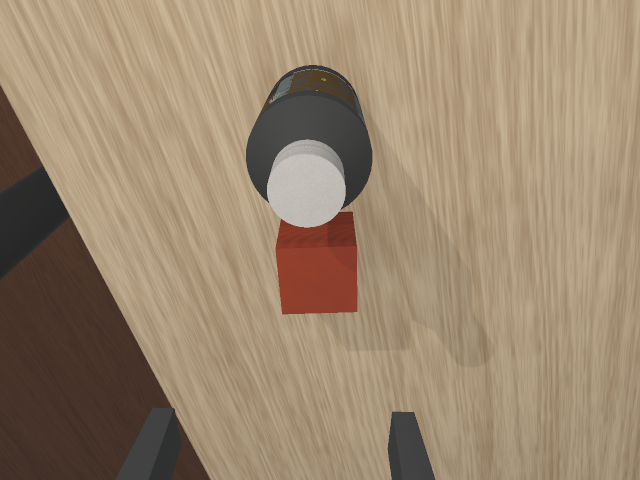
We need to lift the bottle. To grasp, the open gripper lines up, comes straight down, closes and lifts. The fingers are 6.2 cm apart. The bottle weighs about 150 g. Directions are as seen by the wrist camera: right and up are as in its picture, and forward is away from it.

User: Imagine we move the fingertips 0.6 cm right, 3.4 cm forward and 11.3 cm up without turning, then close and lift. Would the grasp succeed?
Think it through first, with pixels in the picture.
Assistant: Open fingertips: (222, 82) and (391, 85)
Their height above the table: 9.2 cm
Way in: clear.
Between the pads: nothing. They close 0.7 cm to the side of it.
Answer: No

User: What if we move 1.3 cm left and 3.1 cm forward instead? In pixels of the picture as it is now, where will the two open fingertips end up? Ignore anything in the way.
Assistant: (169, 392) and (342, 395)

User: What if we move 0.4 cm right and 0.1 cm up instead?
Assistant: (192, 425) and (404, 429)

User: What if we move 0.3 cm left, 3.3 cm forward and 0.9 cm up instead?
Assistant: (196, 367) and (368, 370)

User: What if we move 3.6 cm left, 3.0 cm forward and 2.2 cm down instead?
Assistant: (101, 456) and (275, 459)
